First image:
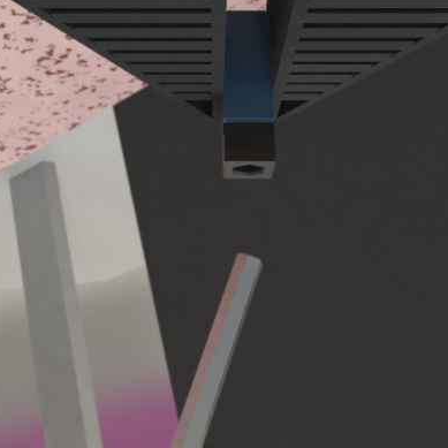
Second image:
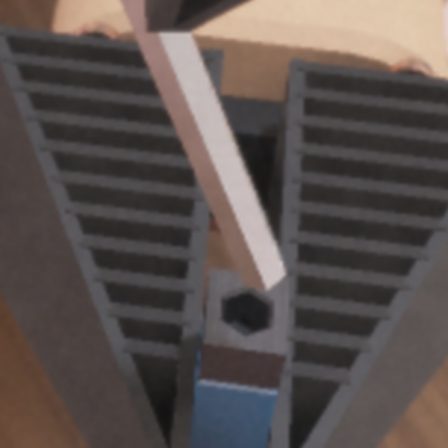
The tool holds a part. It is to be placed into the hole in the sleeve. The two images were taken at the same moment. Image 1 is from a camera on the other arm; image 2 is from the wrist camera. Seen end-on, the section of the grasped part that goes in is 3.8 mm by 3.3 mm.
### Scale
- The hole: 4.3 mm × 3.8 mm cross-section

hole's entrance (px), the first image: [248, 170]
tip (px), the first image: [250, 257]
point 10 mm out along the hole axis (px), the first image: [250, 242]
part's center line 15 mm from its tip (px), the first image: [212, 368]
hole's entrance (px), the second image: [247, 310]
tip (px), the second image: [263, 272]
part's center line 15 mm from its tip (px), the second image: [213, 153]
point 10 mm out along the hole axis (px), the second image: [260, 240]
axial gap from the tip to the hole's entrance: 11.2 mm
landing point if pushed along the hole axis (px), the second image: [248, 350]
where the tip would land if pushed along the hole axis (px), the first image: [248, 178]
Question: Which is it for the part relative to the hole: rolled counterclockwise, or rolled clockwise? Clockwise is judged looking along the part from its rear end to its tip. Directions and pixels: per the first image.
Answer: counterclockwise
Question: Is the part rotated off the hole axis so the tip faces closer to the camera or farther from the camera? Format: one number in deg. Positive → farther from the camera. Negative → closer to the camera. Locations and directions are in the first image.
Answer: 0
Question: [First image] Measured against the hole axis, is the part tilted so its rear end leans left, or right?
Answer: left
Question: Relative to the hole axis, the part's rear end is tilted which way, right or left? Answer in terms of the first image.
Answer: left
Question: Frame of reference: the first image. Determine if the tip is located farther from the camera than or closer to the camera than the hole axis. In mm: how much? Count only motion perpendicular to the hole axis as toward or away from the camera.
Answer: 3.9 mm farther
